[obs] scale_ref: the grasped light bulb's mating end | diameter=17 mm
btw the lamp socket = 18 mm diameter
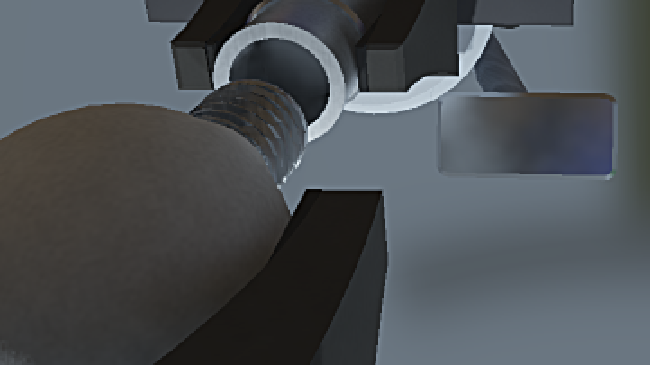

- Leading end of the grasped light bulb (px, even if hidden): (256, 127)
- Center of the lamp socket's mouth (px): (279, 85)
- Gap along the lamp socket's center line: 19.5 mm
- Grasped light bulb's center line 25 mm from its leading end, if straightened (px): (190, 210)
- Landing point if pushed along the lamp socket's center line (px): (292, 83)

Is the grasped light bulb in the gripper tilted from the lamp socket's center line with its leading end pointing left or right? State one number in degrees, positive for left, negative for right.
-3

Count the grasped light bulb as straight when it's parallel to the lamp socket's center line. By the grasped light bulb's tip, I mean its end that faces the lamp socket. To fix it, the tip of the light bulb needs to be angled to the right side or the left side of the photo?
It needs to be angled to the left side.

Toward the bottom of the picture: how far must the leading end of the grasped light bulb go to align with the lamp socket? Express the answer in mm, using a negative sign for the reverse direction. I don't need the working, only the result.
+0.5

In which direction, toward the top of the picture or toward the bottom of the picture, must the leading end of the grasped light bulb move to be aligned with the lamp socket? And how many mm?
Down, 0.5 mm

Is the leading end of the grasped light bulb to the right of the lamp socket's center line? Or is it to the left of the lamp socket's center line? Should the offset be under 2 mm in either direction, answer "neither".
Right

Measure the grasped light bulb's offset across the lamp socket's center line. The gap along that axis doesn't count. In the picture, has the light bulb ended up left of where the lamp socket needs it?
No
